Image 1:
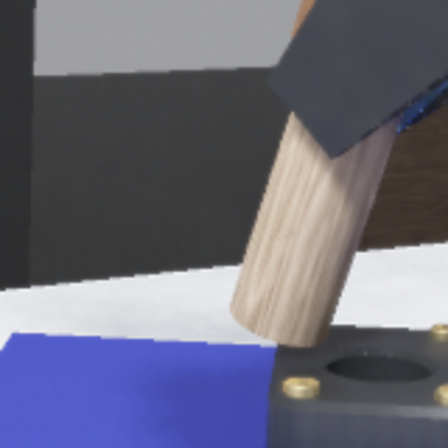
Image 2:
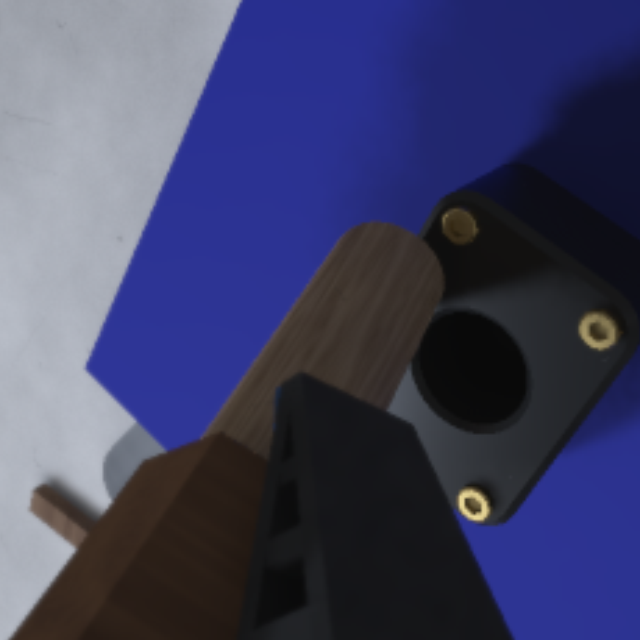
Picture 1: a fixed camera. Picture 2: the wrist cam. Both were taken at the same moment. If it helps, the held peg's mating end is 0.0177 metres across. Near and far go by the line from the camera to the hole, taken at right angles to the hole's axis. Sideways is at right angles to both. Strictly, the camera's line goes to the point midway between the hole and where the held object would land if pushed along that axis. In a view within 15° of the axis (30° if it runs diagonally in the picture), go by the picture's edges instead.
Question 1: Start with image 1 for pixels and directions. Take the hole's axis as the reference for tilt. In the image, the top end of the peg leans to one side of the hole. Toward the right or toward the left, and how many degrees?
Toward the right, 15°

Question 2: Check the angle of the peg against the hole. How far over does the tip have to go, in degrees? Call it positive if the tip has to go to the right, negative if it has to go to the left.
+15°

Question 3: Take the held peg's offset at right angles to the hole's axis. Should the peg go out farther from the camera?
No

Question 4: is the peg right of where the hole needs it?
no

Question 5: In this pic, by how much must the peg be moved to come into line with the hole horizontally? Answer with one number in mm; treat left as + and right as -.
-17.3 mm

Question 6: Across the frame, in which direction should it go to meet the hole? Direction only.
right

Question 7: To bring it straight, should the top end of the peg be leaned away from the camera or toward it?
Lean it 9 degrees away from the camera.

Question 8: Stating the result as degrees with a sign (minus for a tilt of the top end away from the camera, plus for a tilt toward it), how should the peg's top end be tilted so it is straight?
-9°

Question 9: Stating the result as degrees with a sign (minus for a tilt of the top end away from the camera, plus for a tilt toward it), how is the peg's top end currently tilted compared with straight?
+9°
